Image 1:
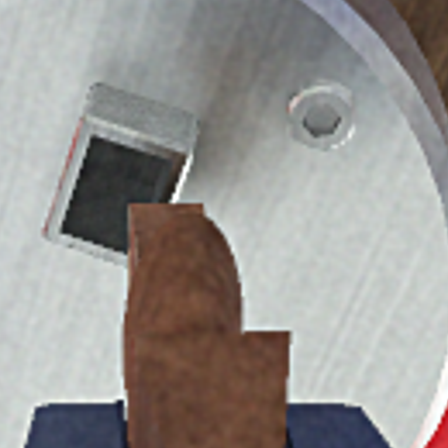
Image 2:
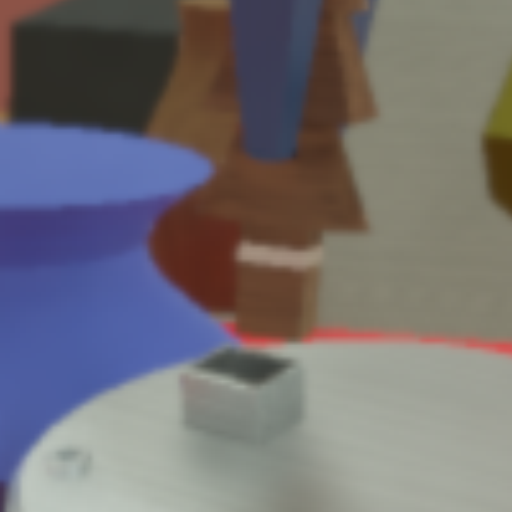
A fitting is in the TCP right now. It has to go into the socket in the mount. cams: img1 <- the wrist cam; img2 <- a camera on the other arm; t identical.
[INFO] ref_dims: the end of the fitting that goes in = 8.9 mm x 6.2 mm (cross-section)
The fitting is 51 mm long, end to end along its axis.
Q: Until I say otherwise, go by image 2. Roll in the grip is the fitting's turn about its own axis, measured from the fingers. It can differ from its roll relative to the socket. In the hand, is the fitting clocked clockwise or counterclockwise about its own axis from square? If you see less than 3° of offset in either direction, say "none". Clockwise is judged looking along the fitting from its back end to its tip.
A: none
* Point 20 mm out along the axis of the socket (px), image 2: (232, 217)
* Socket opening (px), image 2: (240, 365)
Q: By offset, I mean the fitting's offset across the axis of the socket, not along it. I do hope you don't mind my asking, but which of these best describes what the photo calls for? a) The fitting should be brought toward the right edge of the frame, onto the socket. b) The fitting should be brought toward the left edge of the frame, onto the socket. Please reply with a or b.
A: b
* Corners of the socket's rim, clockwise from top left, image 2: (192, 367), (227, 347), (290, 363), (254, 383)
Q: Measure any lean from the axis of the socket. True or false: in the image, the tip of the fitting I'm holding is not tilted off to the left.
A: False
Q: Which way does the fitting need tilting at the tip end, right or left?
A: Right
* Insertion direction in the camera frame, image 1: [0.19, -0.50, 0.84]
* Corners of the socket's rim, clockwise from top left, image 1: (91, 134), (173, 161), (137, 258), (59, 232)
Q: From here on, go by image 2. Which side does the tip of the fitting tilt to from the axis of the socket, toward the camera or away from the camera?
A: Toward
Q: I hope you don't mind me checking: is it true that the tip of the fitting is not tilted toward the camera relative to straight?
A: No
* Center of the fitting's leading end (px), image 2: (274, 334)
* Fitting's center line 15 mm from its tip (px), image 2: (282, 219)
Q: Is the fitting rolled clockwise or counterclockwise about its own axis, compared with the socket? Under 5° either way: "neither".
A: Counterclockwise
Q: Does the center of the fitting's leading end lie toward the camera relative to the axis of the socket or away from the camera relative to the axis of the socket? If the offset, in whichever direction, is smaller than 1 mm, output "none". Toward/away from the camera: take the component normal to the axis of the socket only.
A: Away
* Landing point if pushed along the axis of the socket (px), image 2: (275, 353)
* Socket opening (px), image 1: (115, 197)
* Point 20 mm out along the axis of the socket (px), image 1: (83, 310)
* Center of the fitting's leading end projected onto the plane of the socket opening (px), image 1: (166, 232)
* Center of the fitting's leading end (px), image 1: (163, 245)
